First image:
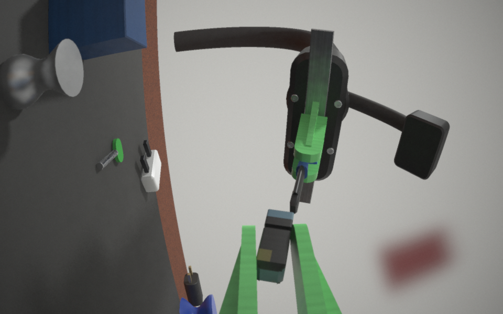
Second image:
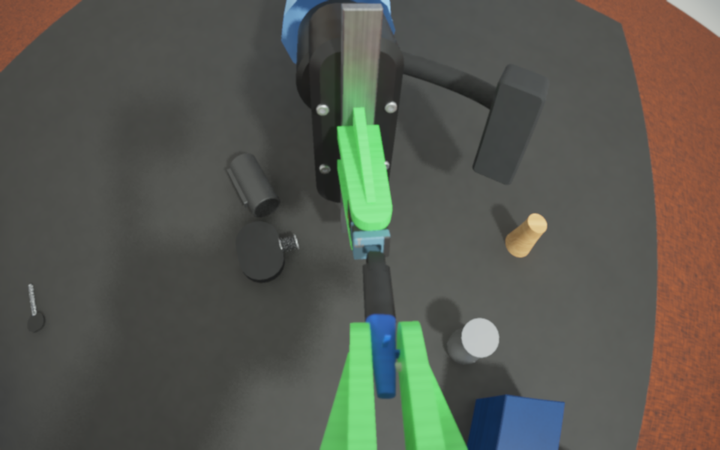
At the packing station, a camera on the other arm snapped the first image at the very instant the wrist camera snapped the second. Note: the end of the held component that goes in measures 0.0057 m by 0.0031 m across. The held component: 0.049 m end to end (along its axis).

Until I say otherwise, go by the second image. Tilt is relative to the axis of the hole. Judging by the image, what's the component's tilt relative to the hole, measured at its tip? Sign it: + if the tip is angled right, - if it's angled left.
5°
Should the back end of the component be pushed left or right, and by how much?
Right, 5°
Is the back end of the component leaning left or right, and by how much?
Left, 5°
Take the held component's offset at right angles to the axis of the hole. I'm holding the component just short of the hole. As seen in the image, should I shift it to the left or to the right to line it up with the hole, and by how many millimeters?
To the left, 0.6 mm
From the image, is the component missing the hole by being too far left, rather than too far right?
No
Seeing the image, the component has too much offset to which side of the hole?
The right
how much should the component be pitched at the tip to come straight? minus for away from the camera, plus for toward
+5°
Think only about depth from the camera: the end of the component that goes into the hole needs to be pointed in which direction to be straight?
Toward the camera
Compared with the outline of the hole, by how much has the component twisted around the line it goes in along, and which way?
Clockwise, 6°.
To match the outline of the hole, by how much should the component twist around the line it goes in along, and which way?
Anticlockwise, 6°.
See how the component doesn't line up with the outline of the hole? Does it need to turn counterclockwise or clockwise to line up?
counterclockwise
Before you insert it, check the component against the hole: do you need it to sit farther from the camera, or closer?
Farther
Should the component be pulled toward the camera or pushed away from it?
pushed
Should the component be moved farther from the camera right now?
Yes
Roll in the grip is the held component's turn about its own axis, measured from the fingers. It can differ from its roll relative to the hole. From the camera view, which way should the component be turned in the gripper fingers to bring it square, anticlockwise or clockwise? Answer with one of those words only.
anticlockwise
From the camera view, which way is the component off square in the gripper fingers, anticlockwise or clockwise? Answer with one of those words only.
clockwise
